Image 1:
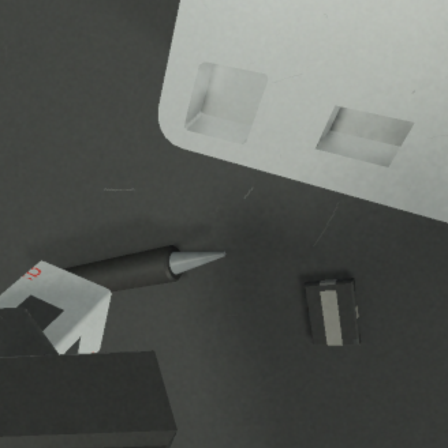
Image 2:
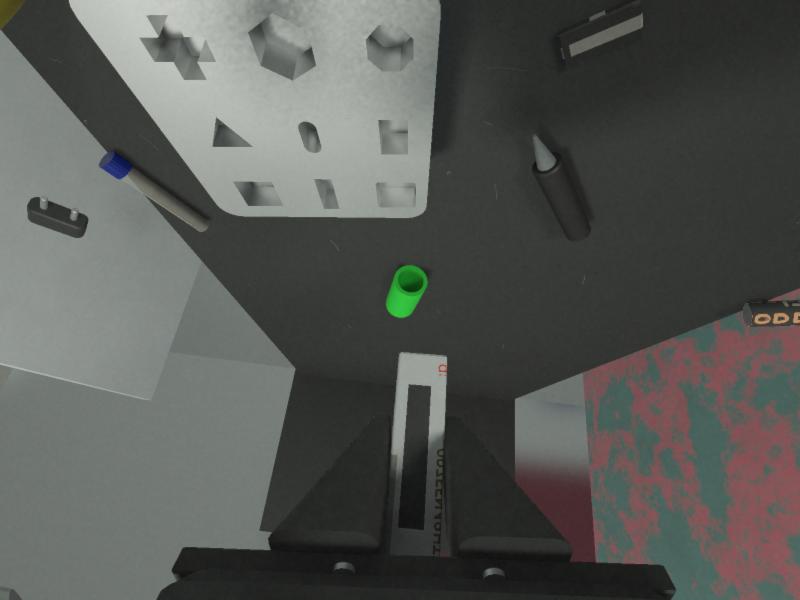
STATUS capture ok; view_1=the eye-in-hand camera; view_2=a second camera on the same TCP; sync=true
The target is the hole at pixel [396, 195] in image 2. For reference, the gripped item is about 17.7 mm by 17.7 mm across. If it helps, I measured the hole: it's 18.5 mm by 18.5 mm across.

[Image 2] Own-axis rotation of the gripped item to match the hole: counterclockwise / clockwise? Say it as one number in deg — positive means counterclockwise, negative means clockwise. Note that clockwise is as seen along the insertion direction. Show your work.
Across its tip, its midline runs from [401, 357] to [443, 360]
Matched to the hole, that would run from [401, 357] to [443, 360]
So it's rolled about 0°
Final answer: 0

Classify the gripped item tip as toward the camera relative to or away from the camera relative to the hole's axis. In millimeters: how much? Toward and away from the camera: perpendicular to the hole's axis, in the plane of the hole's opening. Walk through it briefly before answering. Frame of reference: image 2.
Image 2: tip at [422, 359], hole at [396, 195]
Image 1: tip at [71, 305], hole at [223, 104]
Let g be the gap along the axis, d the offset away from image 2's camera, and s the offset to the right in image 2
s ≈ 12.6 mm
In image 2 it looks 60.6 mm out along the axis: 0.79 g + 0.62 d - 0.03 s = 60.6
In image 1 it looks 9.1 mm across the axis (down is positive): -0.85 d + 0.53 s = 9.1
Solving: g = 79.4 mm, d = -2.8 mm
Final answer: toward, 2.8 mm

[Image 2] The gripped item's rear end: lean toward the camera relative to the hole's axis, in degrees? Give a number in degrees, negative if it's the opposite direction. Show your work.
If it were straight, the gripped item would be seen about 76° from end-on
It's seen about 76° from end-on
Its rear end leans 76 - 76 = 0°
Final answer: 0

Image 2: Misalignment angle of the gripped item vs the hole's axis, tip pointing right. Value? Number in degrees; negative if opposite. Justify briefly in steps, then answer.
Tip at [422, 359]
50 mm back along its center line: [413, 504]
If it were straight, that would be at [422, 505]
The difference has a component of 8.5 px left
At about 2.98 px/mm, that's 8.5 / 2.98 = 2.9 mm
Its rear end leans asin(2.9 / 50) = 3° that way, so its tip points right
Final answer: 3
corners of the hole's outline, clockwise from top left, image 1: [200, 60], [269, 74], [245, 145], [183, 129]
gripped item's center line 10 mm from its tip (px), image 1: [46, 329]
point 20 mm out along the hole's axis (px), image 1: [191, 134]
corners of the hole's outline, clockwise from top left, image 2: [375, 182], [416, 182], [415, 207], [378, 207]
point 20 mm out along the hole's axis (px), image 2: [395, 231]
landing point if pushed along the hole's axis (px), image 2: [422, 192]
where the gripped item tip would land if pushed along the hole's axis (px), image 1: [219, 151]
